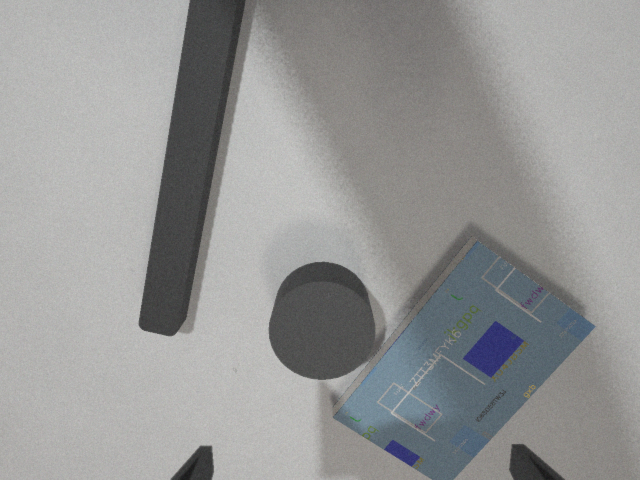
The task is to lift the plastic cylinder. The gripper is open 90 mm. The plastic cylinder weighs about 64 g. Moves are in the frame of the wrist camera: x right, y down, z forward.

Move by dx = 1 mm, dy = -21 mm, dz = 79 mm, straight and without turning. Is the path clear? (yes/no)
yes
